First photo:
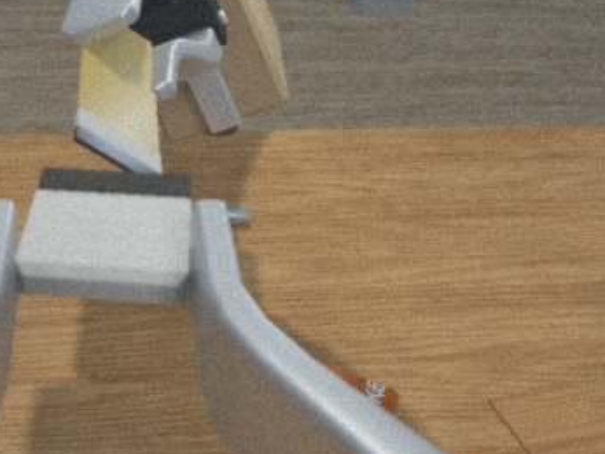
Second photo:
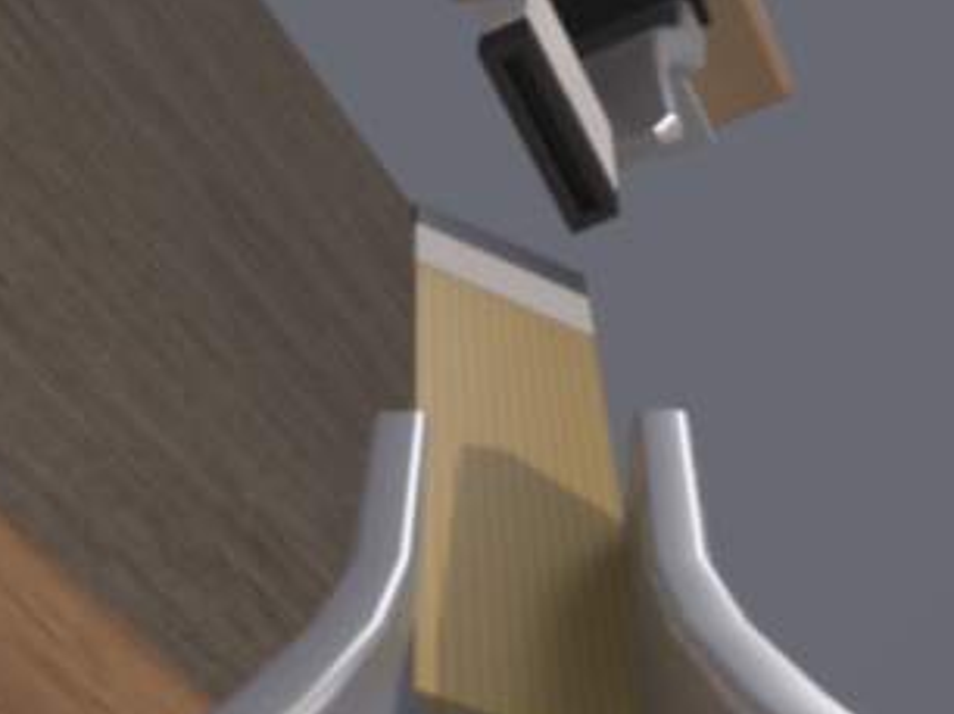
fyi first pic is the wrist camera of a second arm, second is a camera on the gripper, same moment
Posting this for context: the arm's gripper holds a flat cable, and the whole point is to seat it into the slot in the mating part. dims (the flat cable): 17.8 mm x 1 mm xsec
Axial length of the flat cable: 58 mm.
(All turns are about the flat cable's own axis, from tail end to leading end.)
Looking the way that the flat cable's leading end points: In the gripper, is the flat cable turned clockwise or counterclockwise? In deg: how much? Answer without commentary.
30° clockwise
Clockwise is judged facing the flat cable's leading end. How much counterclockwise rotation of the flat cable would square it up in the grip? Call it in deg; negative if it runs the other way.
-30
